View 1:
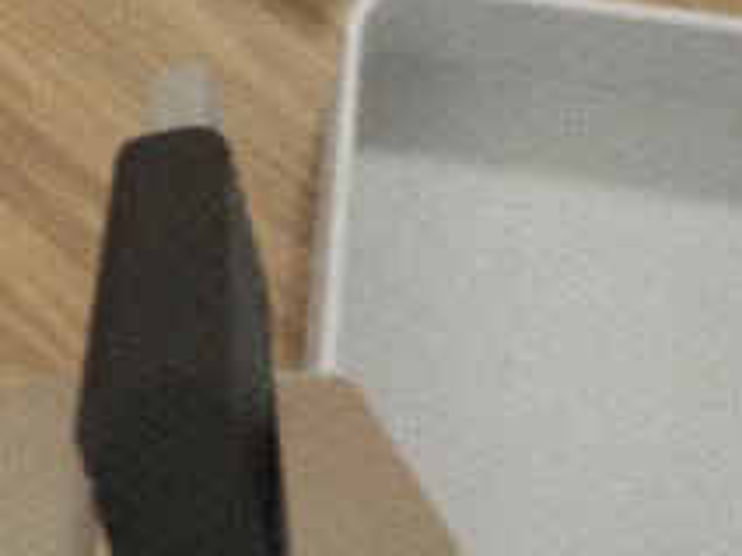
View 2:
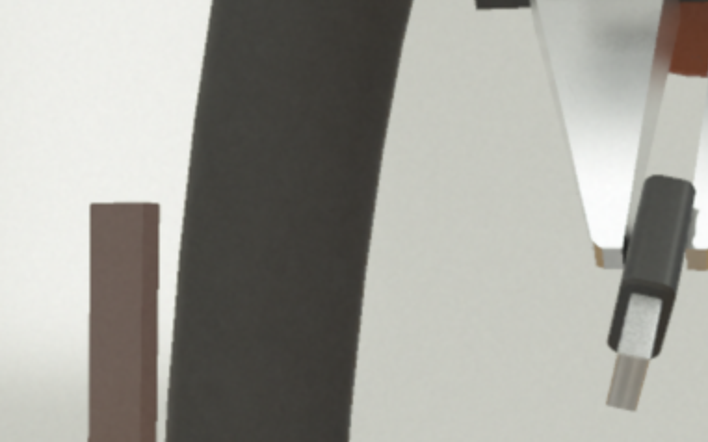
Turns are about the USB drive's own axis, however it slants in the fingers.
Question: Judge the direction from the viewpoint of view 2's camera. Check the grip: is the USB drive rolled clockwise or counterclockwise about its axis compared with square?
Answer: clockwise
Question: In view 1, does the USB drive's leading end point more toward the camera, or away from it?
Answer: away
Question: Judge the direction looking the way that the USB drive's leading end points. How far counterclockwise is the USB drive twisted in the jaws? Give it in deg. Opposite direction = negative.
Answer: 14
